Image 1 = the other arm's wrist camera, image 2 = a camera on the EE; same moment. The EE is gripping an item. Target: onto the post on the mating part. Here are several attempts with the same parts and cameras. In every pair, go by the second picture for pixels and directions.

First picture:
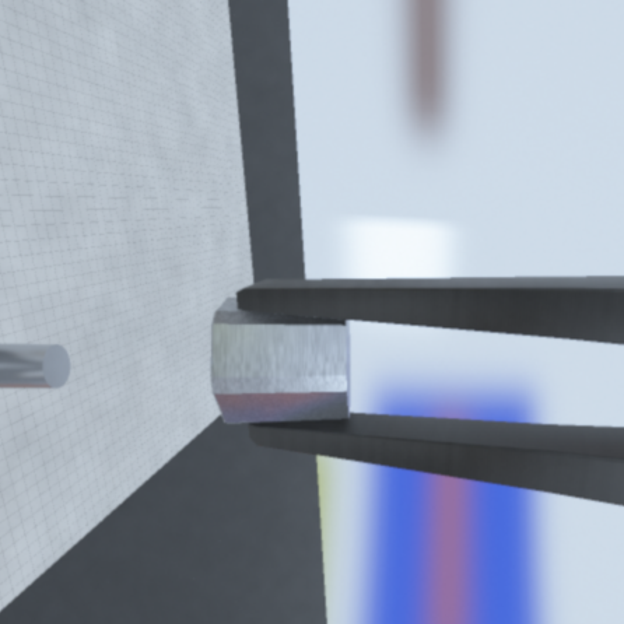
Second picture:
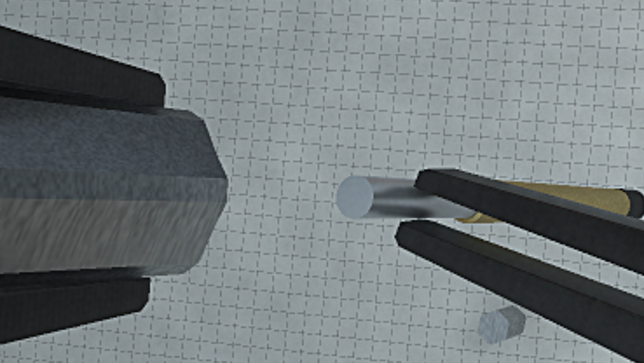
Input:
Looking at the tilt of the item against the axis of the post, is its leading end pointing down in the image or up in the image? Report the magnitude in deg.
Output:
0°
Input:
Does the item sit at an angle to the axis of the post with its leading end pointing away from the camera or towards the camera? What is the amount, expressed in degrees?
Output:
towards, 4°
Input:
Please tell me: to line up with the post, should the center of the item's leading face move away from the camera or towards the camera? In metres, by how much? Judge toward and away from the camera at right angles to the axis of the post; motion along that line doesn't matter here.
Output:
towards, 0.0035 m
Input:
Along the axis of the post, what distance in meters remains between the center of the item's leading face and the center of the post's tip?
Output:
0.0233 m

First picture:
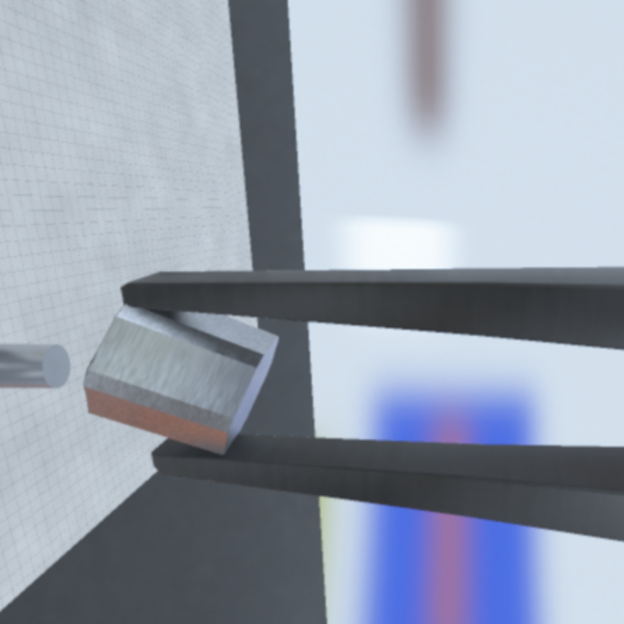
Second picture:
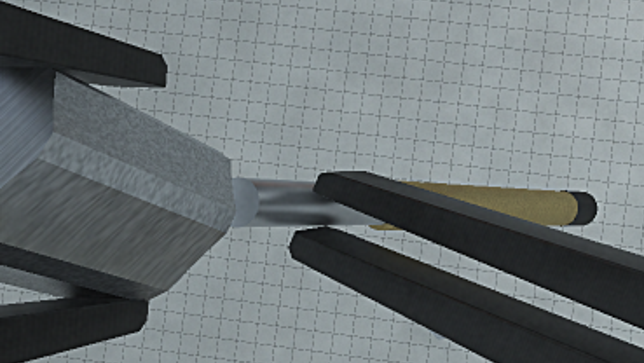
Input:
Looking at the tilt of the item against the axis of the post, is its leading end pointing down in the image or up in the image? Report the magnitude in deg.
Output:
down, 23°
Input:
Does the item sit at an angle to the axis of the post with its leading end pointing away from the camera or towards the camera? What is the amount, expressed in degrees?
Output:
away, 2°
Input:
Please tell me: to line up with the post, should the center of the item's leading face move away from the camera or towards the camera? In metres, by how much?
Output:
towards, 0.0007 m
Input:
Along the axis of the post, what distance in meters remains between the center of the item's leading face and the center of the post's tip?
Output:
0.0092 m

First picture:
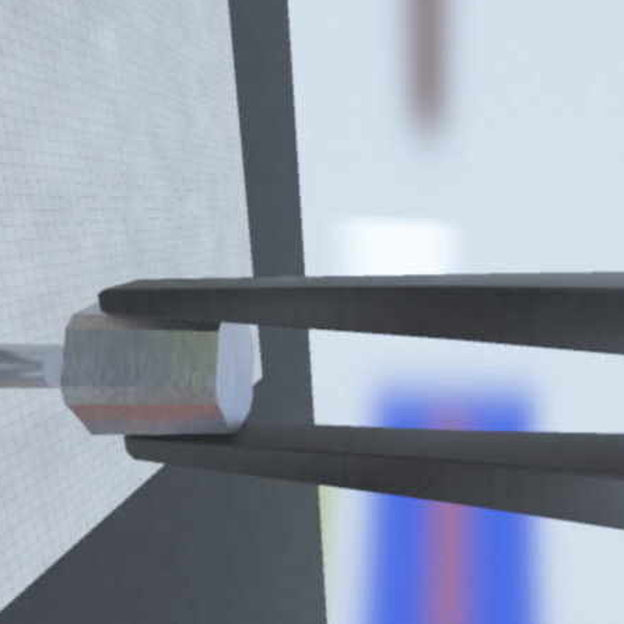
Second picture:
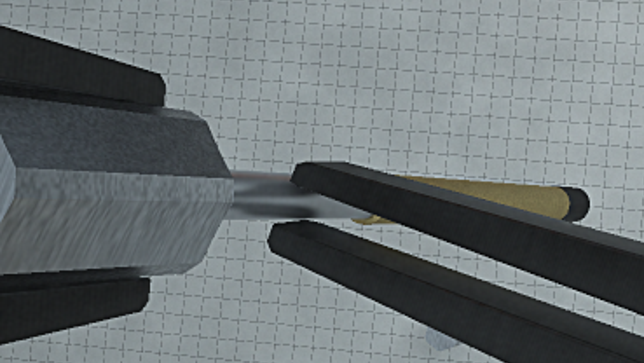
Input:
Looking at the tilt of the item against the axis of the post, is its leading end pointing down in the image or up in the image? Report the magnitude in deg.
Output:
0°
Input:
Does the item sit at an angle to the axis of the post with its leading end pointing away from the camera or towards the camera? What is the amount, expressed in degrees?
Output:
0°
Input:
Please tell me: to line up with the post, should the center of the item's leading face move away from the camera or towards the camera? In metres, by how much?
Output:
0.0000 m
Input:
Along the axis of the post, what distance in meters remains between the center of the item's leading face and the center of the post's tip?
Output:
0.0058 m

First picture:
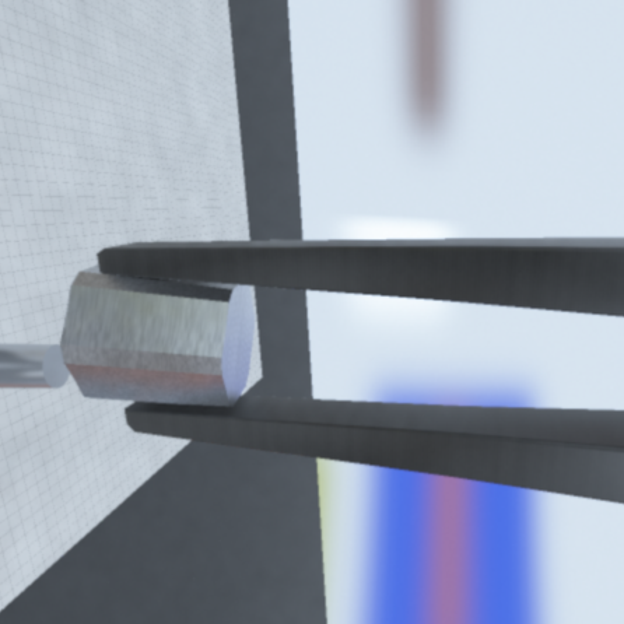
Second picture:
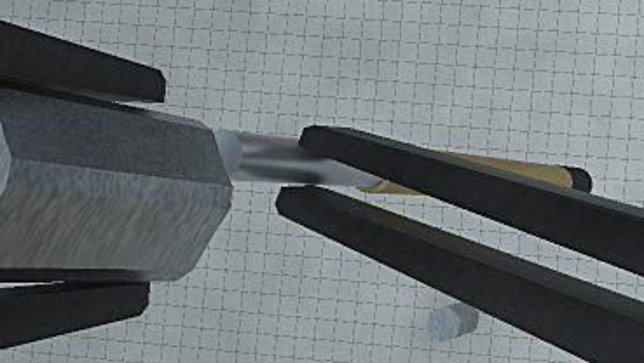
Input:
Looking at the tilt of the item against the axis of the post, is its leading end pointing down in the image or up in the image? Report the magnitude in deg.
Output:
down, 5°
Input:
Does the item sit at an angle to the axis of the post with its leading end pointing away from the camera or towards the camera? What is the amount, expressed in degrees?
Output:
towards, 2°
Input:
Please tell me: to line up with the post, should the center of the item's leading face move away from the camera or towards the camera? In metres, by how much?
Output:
away, 0.0003 m
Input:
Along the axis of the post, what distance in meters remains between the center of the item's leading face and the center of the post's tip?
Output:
0.0066 m
